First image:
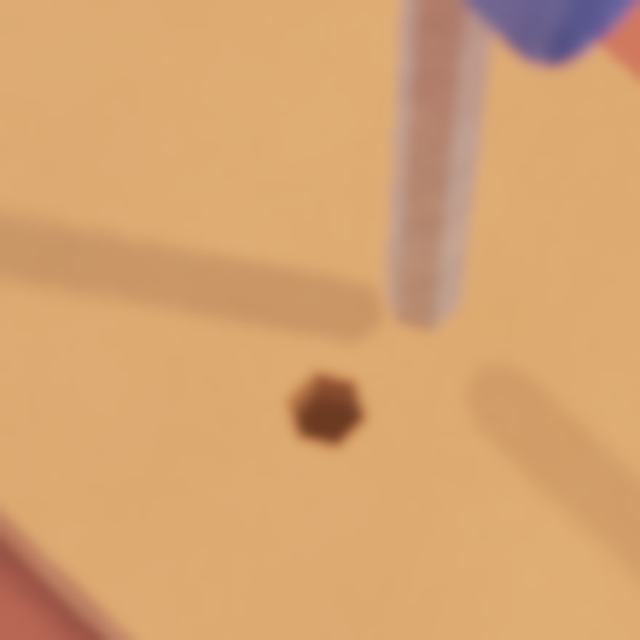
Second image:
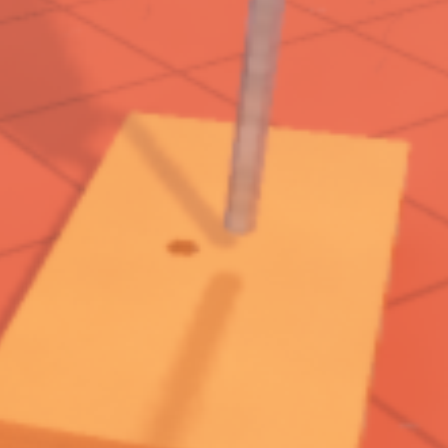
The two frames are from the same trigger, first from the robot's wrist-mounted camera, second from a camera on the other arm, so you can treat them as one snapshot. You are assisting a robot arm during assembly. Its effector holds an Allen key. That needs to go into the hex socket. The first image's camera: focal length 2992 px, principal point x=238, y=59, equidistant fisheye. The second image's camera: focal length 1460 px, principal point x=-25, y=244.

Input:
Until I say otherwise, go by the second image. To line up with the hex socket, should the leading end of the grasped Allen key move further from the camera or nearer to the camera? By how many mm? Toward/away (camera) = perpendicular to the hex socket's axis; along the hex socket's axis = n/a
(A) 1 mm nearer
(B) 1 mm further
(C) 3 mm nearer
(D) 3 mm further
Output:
B
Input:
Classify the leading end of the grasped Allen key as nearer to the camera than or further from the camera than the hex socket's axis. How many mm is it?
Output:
1 mm nearer
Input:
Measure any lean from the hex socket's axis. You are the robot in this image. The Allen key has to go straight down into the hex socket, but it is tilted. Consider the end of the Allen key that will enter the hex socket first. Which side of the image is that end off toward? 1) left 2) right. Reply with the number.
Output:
1
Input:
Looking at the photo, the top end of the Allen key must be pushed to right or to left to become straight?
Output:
left
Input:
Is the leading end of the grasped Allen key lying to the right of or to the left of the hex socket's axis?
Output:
right
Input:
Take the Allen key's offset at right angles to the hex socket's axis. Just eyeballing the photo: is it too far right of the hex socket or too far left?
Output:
It's too far right.
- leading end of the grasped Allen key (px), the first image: x=423, y=299
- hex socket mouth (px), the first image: x=326, y=409
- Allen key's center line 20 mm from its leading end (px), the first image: x=437, y=133
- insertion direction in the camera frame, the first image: [0.06, 0.38, 0.92]
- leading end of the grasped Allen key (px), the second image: x=239, y=229
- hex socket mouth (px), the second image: x=182, y=247
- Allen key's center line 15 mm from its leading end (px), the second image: x=254, y=108
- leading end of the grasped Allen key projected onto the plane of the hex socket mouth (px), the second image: x=237, y=256
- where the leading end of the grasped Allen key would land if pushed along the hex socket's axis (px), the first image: x=423, y=321
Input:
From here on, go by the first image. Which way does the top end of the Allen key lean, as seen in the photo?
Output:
Right
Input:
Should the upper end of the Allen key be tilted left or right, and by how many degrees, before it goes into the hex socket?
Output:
Left, 2 degrees
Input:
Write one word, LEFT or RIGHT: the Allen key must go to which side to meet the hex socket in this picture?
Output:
LEFT
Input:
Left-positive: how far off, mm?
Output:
-5 mm
